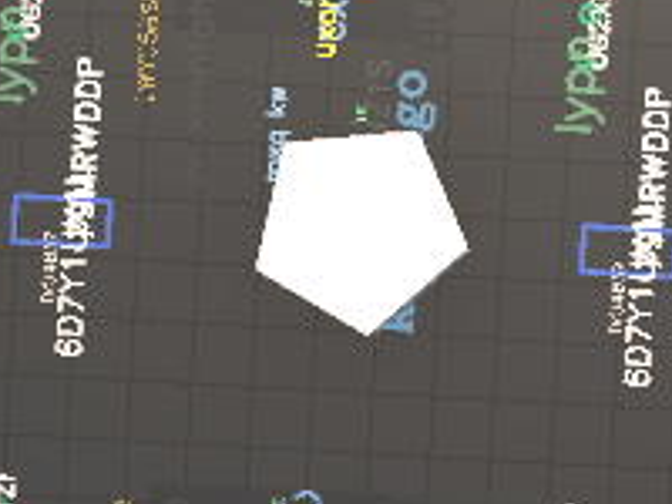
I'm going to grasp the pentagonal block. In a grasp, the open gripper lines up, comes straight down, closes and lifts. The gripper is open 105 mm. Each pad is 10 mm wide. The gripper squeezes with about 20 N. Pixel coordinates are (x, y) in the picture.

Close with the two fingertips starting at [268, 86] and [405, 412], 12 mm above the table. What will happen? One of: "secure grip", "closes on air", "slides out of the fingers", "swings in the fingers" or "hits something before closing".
secure grip
